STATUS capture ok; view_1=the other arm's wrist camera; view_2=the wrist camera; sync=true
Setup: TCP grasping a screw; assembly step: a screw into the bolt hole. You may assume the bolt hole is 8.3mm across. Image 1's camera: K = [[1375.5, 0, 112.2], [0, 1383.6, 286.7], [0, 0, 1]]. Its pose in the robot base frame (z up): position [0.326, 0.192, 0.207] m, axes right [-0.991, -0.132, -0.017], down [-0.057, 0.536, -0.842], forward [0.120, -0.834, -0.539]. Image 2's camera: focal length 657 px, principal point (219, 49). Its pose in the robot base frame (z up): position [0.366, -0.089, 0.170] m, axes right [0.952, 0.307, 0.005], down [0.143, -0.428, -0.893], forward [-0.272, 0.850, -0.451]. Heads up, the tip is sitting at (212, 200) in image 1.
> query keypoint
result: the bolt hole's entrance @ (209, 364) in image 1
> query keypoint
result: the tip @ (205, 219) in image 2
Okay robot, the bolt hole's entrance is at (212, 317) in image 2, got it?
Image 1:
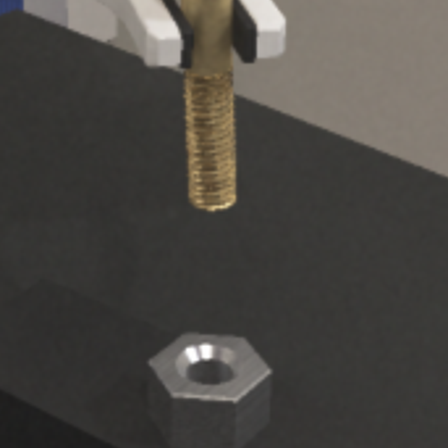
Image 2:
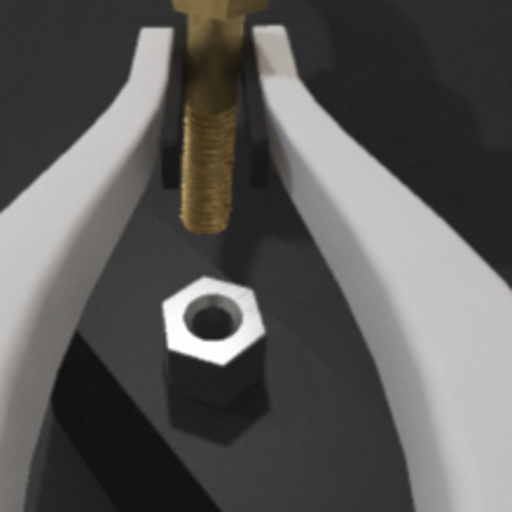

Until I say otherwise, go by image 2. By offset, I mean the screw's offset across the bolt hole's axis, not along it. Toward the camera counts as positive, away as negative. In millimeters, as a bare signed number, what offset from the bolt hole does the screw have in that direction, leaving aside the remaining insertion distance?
5.6

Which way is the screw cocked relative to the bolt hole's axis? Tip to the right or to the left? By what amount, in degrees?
3 deg left

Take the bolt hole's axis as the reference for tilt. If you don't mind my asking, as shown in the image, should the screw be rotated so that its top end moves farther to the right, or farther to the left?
Its top end should move 3° farther to the left.

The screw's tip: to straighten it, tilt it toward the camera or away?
Toward, by 2°.
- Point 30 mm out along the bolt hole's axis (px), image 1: (213, 214)
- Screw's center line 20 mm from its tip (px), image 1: (208, 88)
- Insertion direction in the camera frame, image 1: [0.02, 0.84, 0.54]
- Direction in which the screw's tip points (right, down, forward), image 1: [0.07, 0.85, 0.52]
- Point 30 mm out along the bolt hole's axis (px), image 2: (212, 194)
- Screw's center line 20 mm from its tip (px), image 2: (210, 119)
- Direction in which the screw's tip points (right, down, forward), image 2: [-0.05, 0.88, 0.47]
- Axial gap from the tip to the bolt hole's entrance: 29.4 mm
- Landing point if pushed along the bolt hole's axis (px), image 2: (206, 341)
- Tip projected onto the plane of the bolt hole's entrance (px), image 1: (208, 345)
